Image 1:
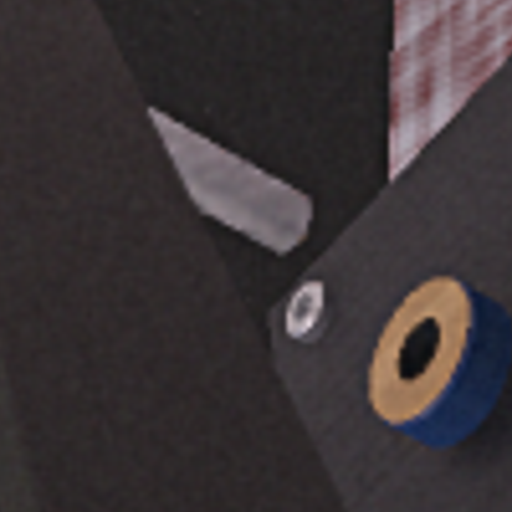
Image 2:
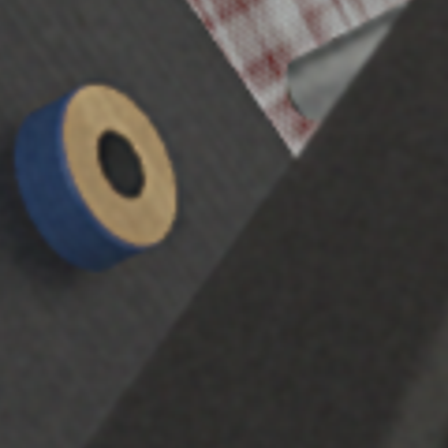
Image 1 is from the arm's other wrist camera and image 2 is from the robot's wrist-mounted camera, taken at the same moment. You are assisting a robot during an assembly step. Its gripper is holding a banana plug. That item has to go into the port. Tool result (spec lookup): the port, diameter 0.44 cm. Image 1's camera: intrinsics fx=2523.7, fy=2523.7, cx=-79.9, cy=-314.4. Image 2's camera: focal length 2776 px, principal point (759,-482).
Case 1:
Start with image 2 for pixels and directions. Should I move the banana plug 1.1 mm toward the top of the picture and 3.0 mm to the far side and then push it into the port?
No. That move goes the wrong way. Shift the banana plug 1.1 mm toward the top of the picture and 3.0 mm to the near side. Then slide it straight in.
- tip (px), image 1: (299,228)
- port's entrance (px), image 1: (419,349)
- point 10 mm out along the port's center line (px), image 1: (293,280)
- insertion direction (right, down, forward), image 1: [0.84, 0.50, 0.22]
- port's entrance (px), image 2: (120,164)
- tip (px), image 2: (299,94)
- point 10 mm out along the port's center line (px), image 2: (257,93)
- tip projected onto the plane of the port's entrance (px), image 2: (154,168)
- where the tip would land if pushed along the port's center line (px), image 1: (432,302)
